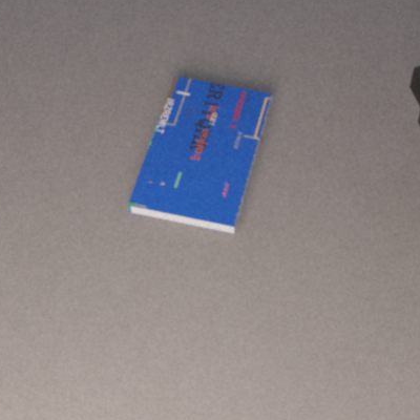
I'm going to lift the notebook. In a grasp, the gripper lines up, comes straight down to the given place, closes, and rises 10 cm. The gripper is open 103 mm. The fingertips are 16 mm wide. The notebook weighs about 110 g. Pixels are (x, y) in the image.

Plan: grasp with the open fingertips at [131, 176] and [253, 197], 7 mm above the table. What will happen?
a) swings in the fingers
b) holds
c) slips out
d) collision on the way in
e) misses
b
